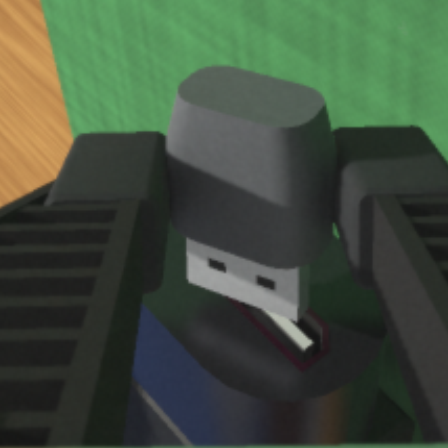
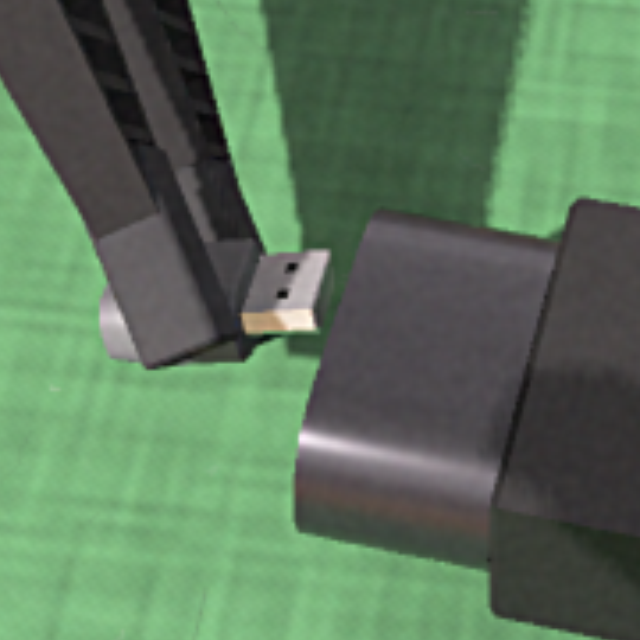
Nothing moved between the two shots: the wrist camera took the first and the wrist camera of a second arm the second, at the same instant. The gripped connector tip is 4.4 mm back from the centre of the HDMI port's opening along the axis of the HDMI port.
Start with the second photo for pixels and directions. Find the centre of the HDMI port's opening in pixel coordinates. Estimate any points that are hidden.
(364, 302)
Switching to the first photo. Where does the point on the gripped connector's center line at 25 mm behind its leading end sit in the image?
(250, 105)
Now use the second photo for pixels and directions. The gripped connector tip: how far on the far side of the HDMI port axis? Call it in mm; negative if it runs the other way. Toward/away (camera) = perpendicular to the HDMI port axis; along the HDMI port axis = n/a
-3.0
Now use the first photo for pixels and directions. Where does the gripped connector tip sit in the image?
(250, 291)
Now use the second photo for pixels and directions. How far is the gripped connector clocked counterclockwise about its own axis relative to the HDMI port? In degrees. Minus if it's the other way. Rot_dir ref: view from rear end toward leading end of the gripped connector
+21
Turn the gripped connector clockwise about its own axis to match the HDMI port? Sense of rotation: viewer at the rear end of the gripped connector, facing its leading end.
Yes
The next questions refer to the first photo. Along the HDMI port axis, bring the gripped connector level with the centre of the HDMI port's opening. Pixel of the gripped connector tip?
(250, 313)
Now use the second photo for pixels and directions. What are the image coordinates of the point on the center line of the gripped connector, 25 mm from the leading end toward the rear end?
(127, 307)
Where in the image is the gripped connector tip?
(324, 294)
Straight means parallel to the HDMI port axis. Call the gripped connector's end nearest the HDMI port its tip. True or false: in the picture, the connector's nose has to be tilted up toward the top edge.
False
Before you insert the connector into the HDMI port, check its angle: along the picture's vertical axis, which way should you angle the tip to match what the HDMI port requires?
Down
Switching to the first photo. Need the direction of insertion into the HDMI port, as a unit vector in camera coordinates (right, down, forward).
[0.05, 0.67, 0.74]
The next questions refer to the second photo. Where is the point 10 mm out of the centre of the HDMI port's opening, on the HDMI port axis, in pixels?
(286, 287)
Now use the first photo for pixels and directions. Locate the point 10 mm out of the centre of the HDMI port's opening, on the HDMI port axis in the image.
(278, 259)
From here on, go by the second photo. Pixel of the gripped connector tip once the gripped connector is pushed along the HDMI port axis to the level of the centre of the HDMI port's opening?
(359, 301)
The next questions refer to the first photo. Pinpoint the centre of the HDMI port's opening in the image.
(276, 310)
